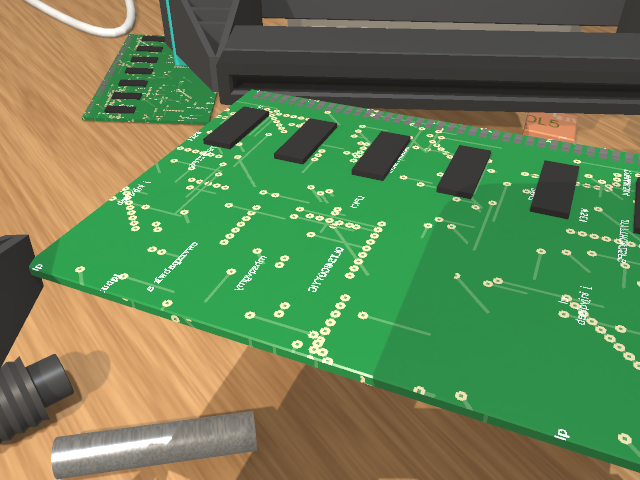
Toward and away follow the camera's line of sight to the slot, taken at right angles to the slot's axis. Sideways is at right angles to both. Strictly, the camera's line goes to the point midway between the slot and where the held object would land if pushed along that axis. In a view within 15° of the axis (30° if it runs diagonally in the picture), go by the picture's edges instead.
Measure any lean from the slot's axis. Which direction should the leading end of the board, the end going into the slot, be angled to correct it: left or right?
left
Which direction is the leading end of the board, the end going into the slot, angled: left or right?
right
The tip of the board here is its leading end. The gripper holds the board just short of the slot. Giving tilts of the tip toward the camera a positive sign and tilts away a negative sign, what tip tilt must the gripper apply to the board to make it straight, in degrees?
+10°
